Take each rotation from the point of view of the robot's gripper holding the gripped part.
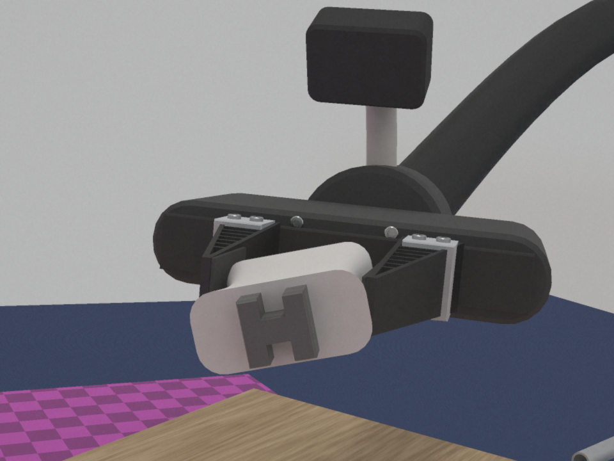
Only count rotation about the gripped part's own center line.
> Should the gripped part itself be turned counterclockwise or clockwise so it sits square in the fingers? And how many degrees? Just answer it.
15.8 degrees counterclockwise
